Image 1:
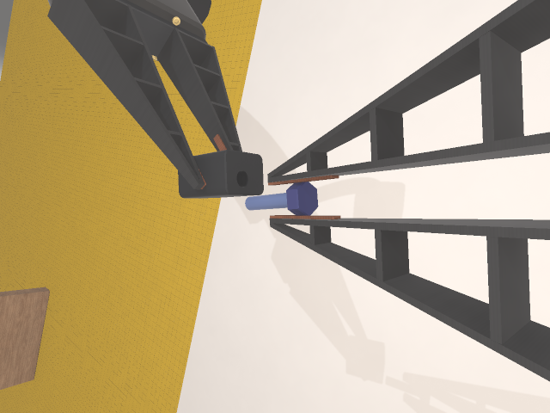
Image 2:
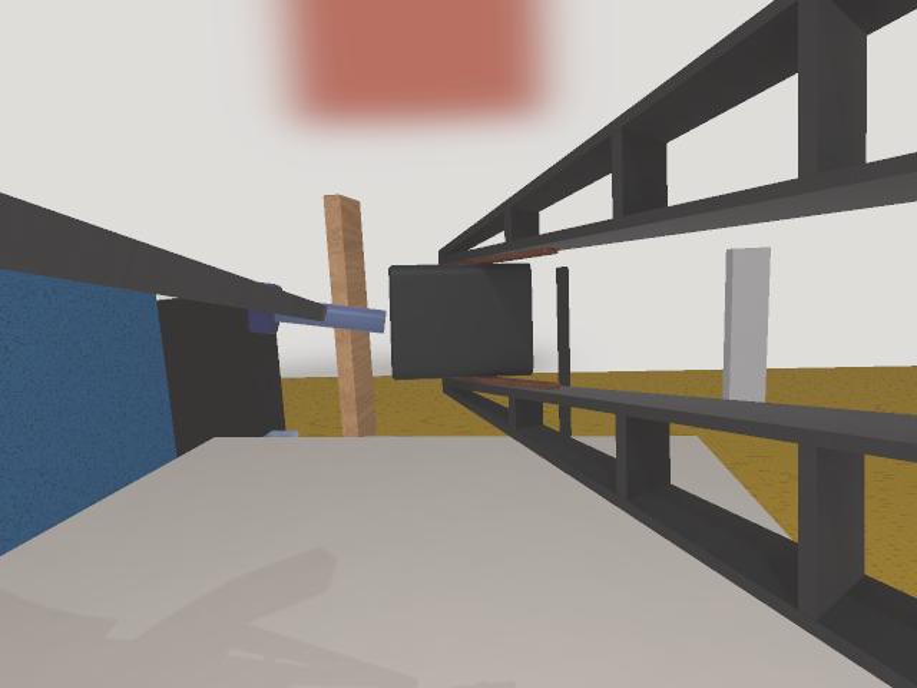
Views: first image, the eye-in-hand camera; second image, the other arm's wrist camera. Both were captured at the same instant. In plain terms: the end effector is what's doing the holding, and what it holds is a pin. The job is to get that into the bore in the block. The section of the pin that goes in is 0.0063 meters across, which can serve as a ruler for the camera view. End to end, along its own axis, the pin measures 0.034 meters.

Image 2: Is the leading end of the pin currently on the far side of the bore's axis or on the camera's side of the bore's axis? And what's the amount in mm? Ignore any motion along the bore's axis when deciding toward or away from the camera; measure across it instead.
far side, 11.4 mm

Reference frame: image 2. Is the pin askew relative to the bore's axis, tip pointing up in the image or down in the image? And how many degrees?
down, 8.1°

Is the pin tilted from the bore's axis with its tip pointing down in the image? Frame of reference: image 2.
yes

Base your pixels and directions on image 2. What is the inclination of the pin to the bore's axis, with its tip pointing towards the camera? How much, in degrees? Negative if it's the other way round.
-1.5

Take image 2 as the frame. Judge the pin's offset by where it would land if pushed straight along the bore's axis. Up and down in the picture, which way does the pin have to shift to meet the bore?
Up

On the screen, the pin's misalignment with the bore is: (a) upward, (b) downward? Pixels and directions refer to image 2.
(b) downward
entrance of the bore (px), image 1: x=242, y=178
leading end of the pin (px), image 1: x=250, y=203
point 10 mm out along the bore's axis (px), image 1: x=259, y=177
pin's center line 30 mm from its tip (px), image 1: x=299, y=199
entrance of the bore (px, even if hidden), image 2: x=391, y=312
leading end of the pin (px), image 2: x=385, y=322
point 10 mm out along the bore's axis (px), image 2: x=350, y=313
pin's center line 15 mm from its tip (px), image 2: x=328, y=315
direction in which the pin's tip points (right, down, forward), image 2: [0.99, 0.11, 0.12]
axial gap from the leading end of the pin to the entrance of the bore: 2.1 mm
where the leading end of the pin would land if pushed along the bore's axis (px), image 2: x=392, y=321
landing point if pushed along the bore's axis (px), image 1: x=246, y=203
